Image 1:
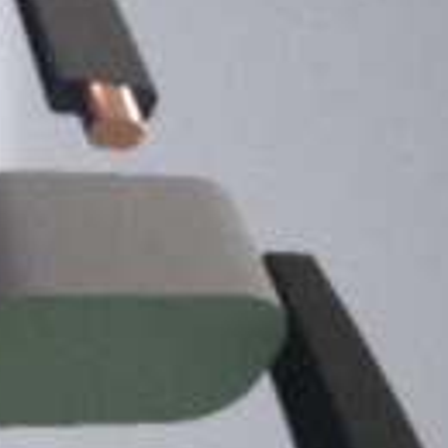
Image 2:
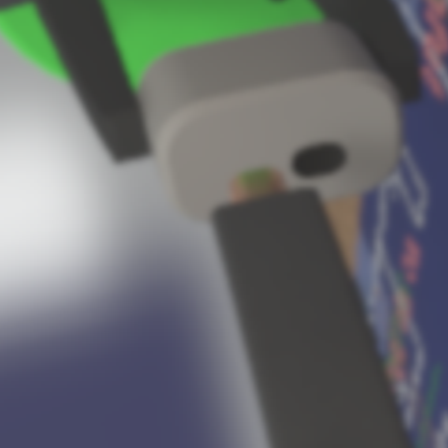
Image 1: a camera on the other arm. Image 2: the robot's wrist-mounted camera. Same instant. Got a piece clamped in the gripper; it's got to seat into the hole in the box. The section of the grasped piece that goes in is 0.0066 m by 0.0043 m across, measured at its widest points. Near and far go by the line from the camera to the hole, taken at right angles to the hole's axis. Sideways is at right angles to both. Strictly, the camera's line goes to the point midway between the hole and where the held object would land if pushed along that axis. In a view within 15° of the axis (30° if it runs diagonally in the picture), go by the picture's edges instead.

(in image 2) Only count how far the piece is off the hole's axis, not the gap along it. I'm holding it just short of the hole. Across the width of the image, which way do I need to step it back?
To the right.
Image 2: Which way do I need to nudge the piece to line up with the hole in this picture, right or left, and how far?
Right, 8 mm
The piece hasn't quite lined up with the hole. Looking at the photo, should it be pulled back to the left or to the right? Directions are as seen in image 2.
It should be pulled back to the right.
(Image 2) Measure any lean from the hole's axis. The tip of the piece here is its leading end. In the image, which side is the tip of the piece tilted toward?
Right
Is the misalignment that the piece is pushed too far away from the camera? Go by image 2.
No
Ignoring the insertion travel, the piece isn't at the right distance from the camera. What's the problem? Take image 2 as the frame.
It's too close to the camera.
